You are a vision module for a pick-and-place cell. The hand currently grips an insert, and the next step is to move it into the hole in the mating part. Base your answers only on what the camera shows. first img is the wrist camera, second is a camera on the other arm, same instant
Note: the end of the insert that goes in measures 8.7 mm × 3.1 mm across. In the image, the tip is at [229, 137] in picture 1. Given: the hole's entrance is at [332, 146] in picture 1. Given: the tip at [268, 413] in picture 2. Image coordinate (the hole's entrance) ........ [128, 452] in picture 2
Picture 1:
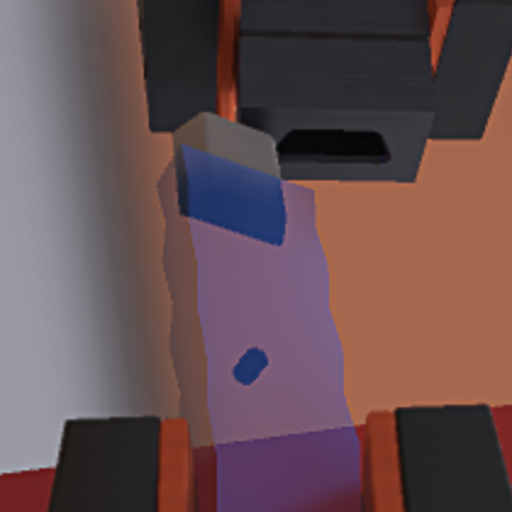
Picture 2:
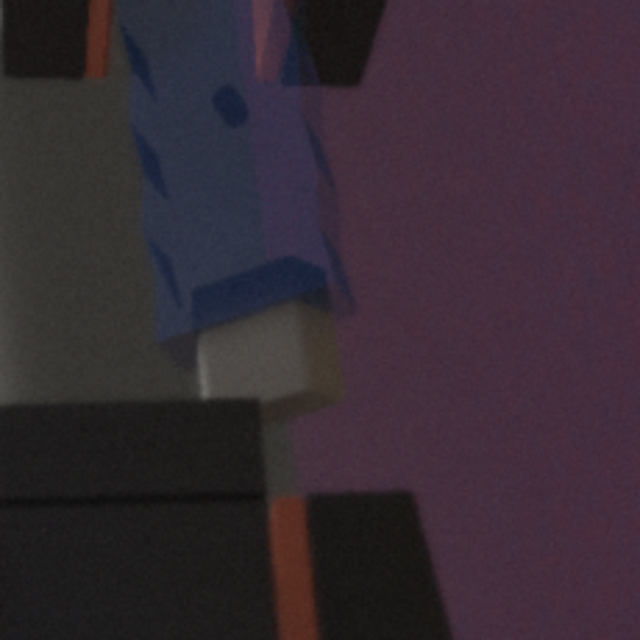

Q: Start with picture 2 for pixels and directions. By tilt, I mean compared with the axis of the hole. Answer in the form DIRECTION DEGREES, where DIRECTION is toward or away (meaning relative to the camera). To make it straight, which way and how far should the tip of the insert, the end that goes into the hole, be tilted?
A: toward 13
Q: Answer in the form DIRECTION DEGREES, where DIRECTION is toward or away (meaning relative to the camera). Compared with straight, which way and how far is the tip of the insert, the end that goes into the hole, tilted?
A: away 13
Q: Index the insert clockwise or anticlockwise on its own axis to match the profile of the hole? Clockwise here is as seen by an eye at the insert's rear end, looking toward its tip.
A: anticlockwise
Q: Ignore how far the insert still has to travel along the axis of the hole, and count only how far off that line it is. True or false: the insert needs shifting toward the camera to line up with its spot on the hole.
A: False
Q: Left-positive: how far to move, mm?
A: 8.3 mm
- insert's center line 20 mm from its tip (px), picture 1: [255, 335]
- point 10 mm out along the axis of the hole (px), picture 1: [336, 256]
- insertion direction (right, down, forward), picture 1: [-0.02, -0.94, 0.34]
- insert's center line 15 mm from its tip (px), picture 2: [237, 190]
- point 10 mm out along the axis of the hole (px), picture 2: [124, 325]
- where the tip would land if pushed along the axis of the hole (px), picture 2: [269, 425]
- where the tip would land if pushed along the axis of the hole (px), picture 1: [229, 127]
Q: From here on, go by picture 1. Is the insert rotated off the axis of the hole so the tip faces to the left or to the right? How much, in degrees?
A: 5 deg left
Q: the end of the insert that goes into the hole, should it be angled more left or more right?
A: right
